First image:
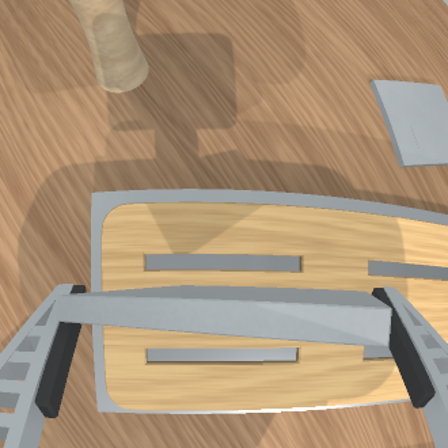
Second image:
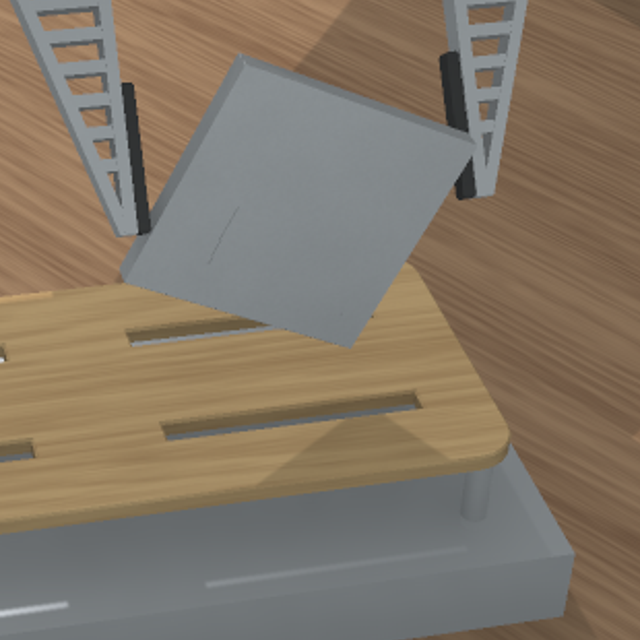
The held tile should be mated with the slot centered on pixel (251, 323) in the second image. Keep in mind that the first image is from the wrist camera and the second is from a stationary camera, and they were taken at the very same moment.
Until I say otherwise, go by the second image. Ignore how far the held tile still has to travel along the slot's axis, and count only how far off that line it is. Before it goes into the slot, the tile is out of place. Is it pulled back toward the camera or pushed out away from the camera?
Pulled back

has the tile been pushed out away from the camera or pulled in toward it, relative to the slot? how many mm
pulled in toward the camera, 21.6 mm

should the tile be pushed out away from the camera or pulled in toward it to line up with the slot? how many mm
pushed out away from the camera, 21.6 mm

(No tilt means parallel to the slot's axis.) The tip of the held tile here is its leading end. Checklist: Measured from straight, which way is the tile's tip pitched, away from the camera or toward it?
The tip is pitched 8.4° toward the camera.

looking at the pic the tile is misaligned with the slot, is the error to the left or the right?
to the left

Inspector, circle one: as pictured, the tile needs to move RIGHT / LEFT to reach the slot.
Right

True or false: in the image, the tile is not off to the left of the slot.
False

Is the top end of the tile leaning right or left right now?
Right

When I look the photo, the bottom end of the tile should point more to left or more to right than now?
right
